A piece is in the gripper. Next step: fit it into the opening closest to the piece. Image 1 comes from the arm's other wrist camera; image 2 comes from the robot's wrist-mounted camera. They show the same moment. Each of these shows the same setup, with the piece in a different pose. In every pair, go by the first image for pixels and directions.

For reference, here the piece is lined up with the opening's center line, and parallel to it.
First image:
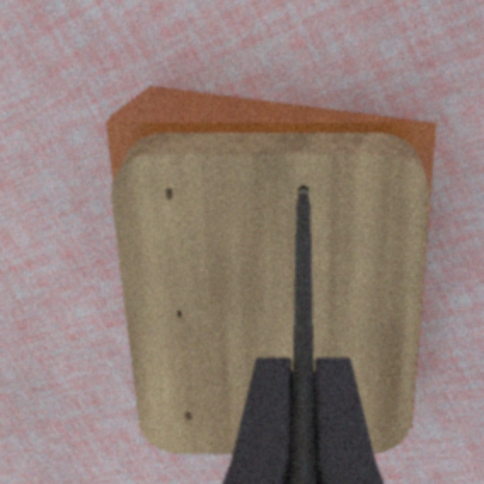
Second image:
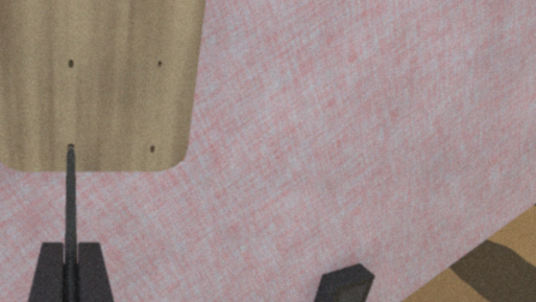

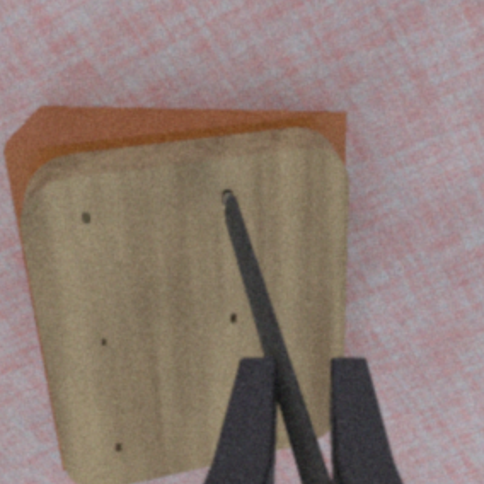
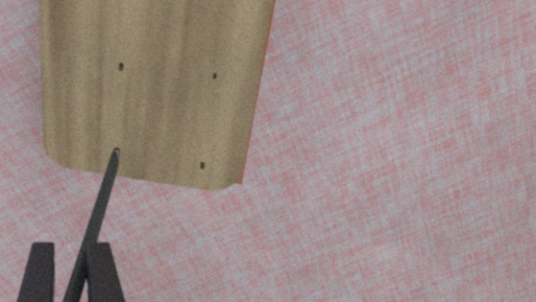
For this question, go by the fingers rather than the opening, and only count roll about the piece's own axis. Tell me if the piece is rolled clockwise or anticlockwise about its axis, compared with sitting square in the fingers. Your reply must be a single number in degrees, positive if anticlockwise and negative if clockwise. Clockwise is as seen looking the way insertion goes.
0
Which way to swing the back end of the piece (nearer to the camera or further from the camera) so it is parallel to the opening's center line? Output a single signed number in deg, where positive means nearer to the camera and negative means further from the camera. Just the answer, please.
0
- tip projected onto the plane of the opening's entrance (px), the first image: [227, 198]

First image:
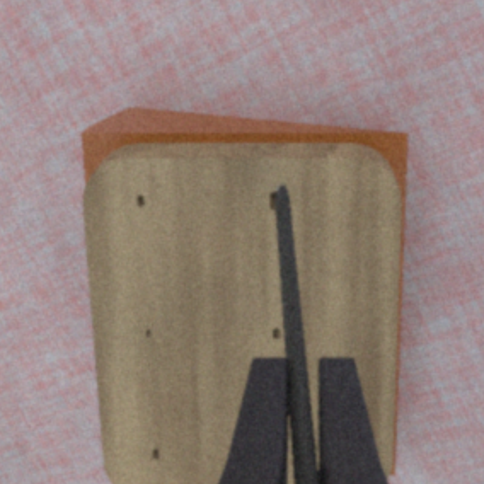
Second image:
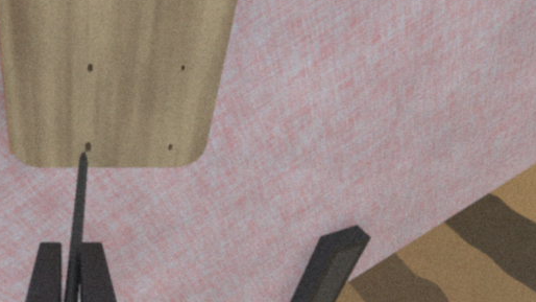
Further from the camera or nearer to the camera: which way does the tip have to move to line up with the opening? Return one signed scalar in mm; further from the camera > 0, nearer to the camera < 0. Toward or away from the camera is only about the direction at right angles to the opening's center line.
3.1
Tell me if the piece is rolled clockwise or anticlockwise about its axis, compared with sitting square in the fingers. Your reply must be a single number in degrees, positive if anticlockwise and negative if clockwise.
0
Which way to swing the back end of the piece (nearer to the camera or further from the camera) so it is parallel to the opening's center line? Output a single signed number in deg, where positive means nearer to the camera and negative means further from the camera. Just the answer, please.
10
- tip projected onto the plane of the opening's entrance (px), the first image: [281, 187]
